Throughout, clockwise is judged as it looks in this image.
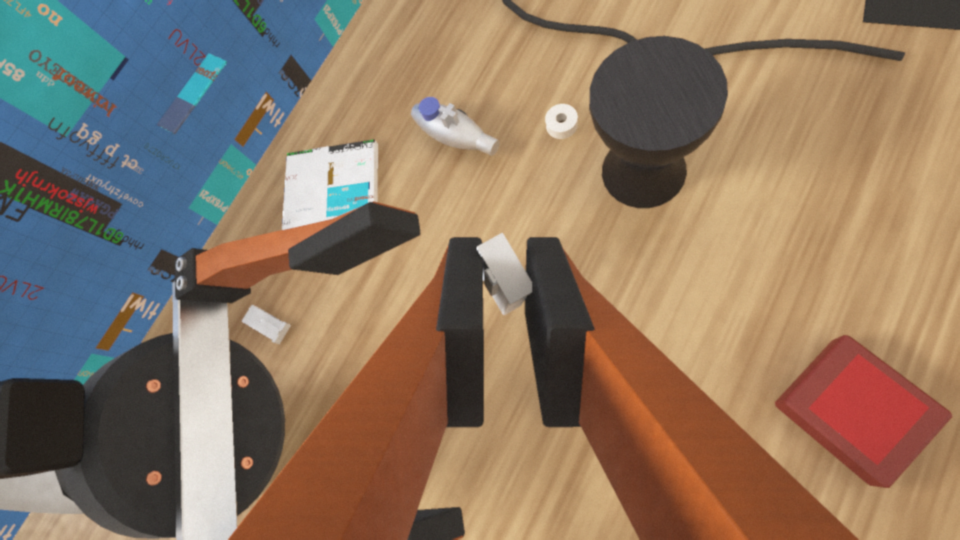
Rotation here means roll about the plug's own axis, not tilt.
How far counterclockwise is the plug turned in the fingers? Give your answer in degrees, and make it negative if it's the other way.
29
